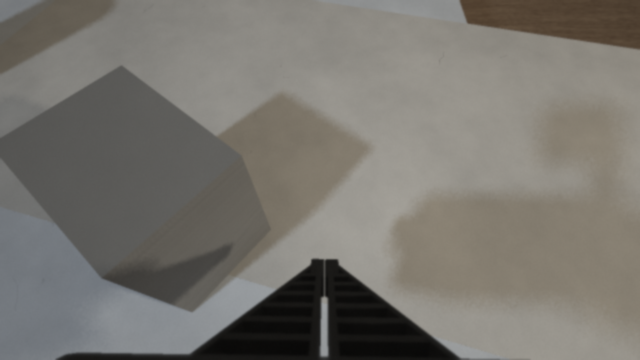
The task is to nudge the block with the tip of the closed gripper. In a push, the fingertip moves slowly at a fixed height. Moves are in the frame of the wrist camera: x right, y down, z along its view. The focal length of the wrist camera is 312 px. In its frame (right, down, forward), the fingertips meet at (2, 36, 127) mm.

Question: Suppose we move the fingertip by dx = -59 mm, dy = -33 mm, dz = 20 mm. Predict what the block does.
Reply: It slides, and turns counterclockwise by about 10° (seen from above).
